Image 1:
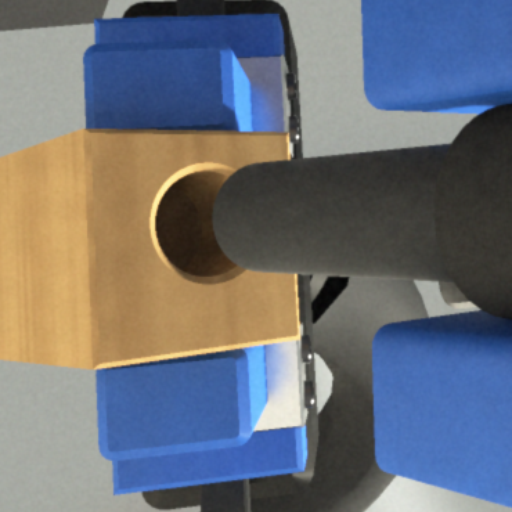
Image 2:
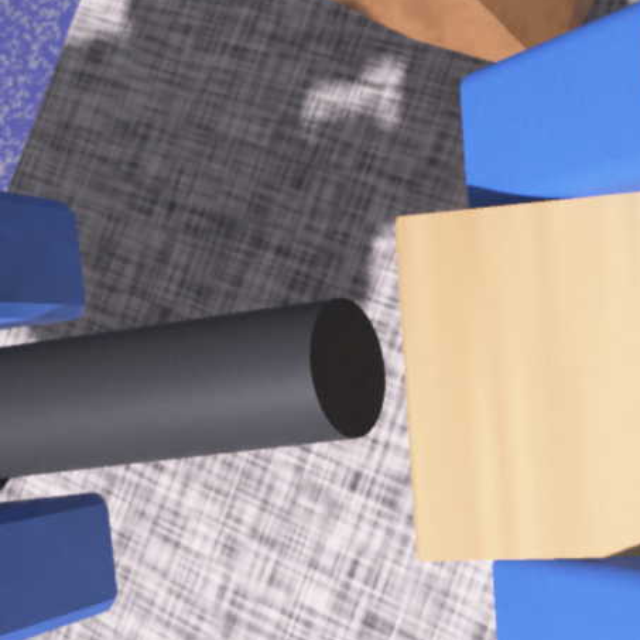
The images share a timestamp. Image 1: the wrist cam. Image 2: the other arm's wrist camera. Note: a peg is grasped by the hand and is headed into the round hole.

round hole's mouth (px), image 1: (210, 223)
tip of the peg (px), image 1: (264, 216)
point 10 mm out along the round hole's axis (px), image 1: (246, 218)
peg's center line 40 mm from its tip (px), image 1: (462, 212)
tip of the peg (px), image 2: (350, 367)
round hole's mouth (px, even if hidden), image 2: (461, 360)
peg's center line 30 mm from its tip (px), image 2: (93, 401)
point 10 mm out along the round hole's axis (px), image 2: (370, 366)
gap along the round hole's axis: 11.1 mm
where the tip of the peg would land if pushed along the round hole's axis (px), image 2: (453, 360)
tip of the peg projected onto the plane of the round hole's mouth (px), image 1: (224, 222)
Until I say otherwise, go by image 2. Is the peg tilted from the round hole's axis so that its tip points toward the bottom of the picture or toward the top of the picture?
up
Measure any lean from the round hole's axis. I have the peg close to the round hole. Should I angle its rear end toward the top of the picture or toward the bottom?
Top
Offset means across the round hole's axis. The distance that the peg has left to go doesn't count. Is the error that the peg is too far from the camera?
No
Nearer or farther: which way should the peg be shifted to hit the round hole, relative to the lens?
Farther
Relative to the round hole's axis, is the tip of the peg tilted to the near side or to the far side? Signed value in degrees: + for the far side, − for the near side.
0
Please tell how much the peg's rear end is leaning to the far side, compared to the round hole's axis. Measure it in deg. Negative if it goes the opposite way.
0
